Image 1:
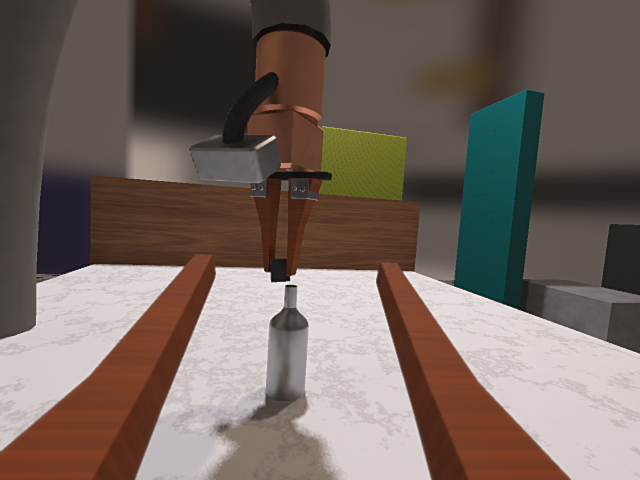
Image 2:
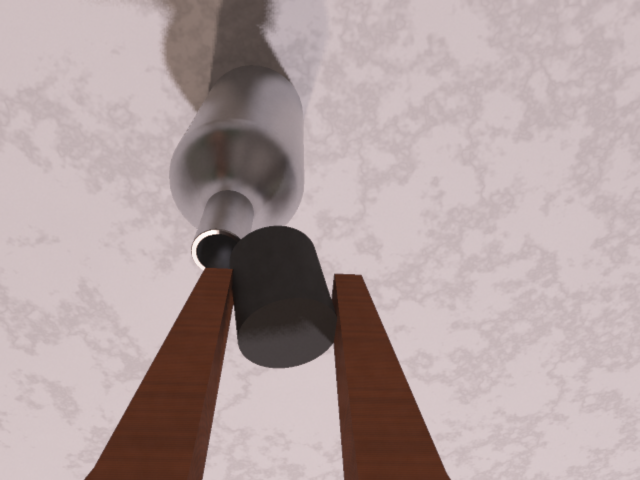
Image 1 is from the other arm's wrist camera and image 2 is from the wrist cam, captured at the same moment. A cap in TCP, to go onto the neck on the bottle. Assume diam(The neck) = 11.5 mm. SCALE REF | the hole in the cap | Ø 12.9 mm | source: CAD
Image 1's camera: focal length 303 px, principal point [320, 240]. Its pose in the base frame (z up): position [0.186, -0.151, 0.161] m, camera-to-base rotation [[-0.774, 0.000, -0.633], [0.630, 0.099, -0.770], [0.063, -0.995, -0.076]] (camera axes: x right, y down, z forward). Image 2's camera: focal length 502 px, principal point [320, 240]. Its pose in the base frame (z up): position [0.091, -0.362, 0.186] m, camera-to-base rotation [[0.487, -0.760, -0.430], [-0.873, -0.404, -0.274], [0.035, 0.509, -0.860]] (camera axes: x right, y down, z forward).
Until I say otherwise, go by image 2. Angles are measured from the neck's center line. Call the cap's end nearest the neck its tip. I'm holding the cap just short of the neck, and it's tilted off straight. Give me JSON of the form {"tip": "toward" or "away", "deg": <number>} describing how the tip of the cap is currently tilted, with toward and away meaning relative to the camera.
{"tip": "toward", "deg": 5}
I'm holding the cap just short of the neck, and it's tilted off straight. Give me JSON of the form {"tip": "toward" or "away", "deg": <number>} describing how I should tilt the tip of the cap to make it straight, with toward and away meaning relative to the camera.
{"tip": "away", "deg": 5}
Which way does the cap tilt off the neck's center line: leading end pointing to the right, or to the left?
left
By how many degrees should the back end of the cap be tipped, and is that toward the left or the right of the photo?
11°, toward the left.
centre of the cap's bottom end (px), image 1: [280, 281]
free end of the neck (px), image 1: [291, 285]
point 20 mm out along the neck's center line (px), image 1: [292, 263]
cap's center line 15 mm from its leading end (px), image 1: [280, 265]
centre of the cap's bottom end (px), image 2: [273, 259]
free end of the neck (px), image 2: [218, 253]
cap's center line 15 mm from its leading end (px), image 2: [284, 312]
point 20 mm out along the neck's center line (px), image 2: [202, 315]
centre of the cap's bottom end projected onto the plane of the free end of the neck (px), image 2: [273, 254]
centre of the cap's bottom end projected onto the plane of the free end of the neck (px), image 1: [280, 284]
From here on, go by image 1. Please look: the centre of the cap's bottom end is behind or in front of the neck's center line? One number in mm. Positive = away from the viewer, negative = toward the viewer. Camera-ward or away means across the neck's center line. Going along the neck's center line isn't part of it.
6
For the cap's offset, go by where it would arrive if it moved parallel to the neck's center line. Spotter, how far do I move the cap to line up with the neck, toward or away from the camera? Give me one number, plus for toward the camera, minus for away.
+6 mm
